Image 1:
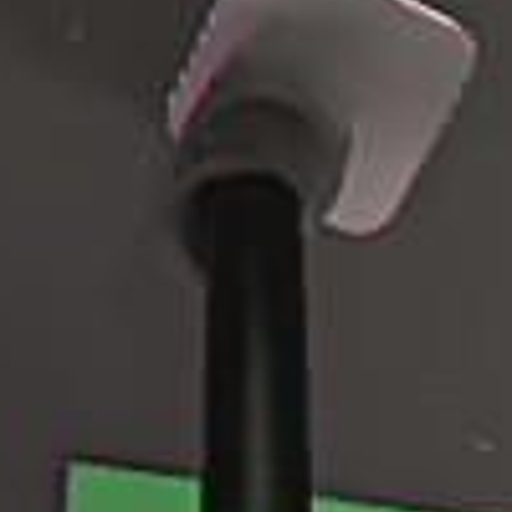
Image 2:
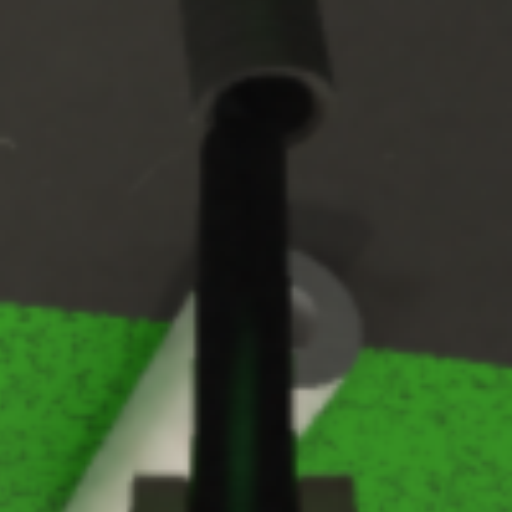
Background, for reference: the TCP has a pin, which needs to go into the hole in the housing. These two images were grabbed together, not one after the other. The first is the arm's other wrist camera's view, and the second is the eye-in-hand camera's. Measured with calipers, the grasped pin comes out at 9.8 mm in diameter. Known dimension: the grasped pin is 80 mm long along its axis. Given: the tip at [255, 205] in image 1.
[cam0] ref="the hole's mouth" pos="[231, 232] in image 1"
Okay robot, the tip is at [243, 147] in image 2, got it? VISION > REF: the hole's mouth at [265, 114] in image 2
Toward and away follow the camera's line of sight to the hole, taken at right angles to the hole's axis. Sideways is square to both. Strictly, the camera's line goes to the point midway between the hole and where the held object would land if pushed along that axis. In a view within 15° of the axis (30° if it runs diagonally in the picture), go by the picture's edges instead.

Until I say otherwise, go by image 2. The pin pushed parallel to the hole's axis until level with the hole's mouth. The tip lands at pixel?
[241, 136]
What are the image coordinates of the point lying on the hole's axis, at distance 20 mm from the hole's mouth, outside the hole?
[287, 253]
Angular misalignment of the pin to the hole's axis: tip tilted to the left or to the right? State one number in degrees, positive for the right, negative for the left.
4.1
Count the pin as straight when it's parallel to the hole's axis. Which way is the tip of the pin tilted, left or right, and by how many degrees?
Right, 4.1 degrees
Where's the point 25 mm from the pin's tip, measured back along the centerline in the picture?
[243, 277]
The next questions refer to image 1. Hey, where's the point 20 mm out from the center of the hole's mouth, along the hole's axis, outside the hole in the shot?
[207, 292]
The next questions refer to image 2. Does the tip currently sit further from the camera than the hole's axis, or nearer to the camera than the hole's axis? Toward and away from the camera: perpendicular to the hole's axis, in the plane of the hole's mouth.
further
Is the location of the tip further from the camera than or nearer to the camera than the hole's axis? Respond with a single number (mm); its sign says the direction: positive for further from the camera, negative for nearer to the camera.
3.2
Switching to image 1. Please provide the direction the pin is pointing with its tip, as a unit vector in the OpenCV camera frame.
[0.00, -0.72, 0.70]
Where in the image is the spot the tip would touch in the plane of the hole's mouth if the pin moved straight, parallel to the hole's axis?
[257, 201]
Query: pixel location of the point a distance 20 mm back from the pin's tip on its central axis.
[255, 319]
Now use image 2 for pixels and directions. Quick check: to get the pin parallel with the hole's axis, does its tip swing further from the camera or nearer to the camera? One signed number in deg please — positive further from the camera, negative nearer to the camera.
-17.8
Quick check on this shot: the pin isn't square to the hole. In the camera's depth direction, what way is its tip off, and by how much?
Away from the camera, 17.8°
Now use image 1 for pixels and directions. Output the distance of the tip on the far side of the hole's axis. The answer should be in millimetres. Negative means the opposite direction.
-4.3
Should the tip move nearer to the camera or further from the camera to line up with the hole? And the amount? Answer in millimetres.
further, 4.3 mm
